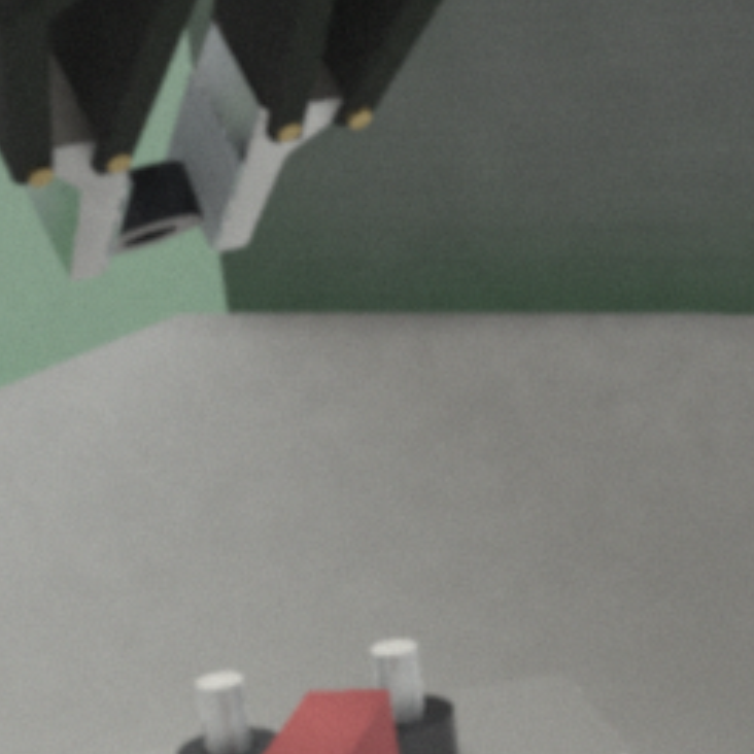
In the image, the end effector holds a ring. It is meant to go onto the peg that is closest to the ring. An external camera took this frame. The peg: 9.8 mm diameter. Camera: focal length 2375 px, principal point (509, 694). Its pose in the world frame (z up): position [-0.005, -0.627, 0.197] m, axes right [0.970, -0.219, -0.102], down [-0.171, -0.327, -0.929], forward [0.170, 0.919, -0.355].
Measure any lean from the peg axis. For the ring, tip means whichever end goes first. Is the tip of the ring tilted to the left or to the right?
The tip is tilted to the right.
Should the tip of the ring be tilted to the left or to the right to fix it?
The tip should be tilted to the left.
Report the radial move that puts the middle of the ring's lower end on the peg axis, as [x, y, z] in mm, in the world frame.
[-0.1, -1.2, 0.0]
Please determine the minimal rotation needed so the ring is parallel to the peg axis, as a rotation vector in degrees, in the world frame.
[19, 10, 0]
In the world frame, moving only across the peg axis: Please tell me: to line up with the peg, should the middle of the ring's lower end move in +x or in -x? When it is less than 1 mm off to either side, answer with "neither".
neither
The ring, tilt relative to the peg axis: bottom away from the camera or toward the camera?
Toward
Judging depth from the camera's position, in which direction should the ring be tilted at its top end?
Toward the camera's position
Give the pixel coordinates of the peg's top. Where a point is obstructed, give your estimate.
(219, 680)
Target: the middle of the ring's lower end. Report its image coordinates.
(150, 236)
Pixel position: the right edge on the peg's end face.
(242, 677)
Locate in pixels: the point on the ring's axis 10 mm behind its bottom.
(132, 187)
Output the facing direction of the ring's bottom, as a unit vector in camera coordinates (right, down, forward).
[0.33, 0.94, 0.06]
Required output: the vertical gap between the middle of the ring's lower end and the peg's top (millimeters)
93.0 mm
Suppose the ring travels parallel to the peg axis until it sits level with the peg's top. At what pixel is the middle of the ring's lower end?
(218, 678)
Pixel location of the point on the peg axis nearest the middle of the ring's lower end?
(150, 237)
